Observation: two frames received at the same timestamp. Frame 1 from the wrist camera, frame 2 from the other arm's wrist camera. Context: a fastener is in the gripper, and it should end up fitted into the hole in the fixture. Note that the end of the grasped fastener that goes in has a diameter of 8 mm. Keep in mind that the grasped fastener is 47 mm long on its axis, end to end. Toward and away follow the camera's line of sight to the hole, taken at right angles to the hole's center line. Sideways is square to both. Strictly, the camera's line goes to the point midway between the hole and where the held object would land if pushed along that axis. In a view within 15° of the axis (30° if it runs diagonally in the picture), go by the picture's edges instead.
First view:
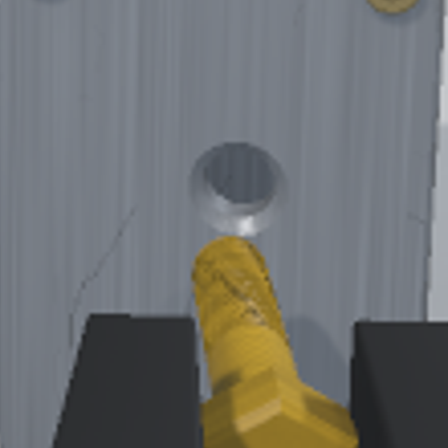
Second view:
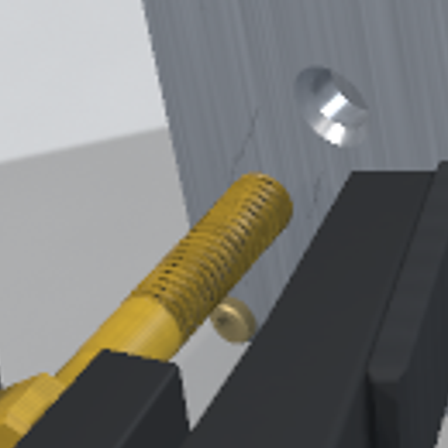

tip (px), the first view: (229,270)
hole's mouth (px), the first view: (238,188)
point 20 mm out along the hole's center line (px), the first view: (220,268)
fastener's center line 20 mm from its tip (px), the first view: (246,348)
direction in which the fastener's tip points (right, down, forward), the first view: [-0.01, -0.12, 0.99]
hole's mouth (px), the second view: (332,106)
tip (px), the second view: (263,200)
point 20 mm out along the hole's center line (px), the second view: (221,210)
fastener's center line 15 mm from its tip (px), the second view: (193,279)
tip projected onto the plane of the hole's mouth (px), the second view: (339,129)
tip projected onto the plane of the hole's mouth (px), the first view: (241,215)
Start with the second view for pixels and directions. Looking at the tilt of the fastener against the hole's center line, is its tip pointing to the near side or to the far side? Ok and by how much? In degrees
11.0° to the far side
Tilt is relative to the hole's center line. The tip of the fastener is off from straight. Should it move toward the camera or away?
toward
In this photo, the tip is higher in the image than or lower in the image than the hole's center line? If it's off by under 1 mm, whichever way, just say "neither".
lower
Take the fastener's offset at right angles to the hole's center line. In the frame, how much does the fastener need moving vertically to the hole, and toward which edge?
2.5 mm, toward the top edge
